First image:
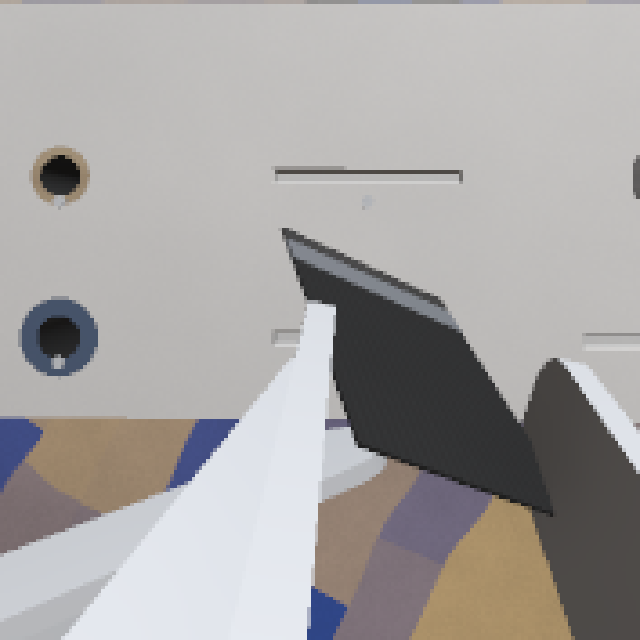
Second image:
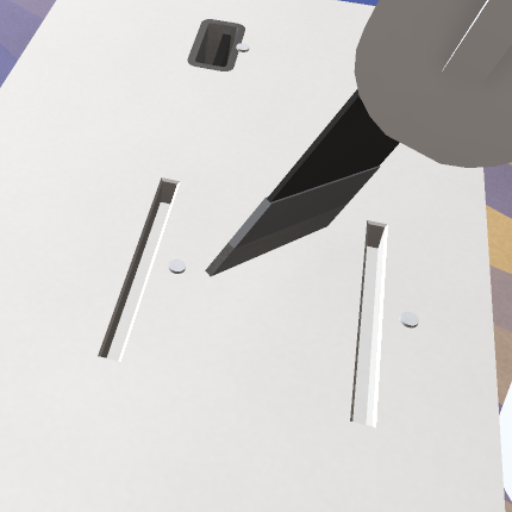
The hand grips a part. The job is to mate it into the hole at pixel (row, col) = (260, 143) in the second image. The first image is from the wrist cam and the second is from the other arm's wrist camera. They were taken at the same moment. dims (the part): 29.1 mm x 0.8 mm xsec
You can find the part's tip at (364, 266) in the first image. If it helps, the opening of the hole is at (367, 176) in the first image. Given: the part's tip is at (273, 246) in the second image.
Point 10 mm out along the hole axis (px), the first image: (368, 171)
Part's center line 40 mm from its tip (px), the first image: (448, 429)
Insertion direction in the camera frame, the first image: [0.02, 0.02, 1.00]
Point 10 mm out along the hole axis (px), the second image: (149, 196)
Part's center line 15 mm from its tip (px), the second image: (360, 144)
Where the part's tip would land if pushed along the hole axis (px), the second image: (263, 291)
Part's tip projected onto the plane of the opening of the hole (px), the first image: (364, 265)

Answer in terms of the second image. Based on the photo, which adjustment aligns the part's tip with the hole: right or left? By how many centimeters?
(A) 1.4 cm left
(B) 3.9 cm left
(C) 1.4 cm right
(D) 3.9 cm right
A

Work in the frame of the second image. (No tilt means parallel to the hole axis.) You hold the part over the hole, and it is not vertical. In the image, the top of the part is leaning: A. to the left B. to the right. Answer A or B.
B

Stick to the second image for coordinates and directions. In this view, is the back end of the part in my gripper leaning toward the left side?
No

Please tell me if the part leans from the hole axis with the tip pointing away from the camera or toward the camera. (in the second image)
Toward

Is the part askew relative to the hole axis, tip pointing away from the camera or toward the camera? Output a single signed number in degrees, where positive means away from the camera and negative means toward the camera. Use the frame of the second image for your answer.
-13

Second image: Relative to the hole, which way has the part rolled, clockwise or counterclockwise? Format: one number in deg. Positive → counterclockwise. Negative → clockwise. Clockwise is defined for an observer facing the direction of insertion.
-29

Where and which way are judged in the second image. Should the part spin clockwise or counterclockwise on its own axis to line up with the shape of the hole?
Counterclockwise

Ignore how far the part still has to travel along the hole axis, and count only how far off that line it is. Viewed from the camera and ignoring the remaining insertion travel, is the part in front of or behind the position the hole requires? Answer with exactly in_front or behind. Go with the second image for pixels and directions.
in_front

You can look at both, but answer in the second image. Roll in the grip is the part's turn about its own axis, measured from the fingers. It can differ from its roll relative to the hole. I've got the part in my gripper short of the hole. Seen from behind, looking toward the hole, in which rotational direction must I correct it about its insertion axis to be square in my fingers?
Counter-clockwise

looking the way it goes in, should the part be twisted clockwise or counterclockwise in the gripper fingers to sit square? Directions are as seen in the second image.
counterclockwise
